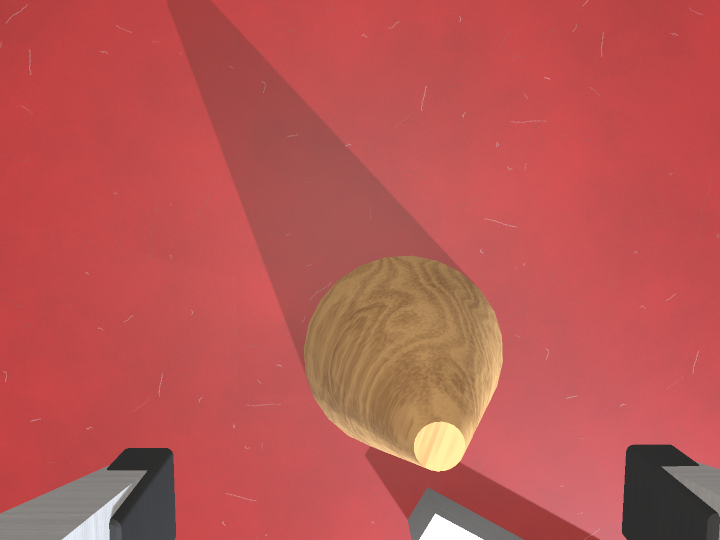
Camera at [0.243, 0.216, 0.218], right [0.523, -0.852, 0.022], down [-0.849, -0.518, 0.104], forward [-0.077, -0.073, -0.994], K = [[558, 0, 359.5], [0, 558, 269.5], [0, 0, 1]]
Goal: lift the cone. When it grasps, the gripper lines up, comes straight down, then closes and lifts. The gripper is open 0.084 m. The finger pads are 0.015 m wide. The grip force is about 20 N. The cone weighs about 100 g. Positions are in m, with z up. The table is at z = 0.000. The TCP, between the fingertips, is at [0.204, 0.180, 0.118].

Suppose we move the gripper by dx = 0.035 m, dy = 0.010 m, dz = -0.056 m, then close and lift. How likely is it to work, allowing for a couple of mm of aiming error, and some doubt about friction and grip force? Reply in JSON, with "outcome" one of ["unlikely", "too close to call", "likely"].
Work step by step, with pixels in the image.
Open fingertips: [266, 272] and [564, 272]
Their height above the table: 0.062 m
Way in: clear.
Between the pads: nothing. They close 0.016 m to the side of it.
Answer: {"outcome": "unlikely"}

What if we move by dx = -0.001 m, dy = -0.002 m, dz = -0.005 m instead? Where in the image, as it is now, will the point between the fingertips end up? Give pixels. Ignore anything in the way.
[402, 490]

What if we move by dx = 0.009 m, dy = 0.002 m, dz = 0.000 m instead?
[418, 448]

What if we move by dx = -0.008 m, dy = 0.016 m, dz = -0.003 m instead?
[309, 478]

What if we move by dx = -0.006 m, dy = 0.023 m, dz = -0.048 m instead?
[301, 381]

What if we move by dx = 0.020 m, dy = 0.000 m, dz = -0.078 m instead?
[410, 321]

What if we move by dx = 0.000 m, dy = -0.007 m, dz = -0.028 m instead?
[414, 448]

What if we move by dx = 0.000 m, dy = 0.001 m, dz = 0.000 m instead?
[395, 489]
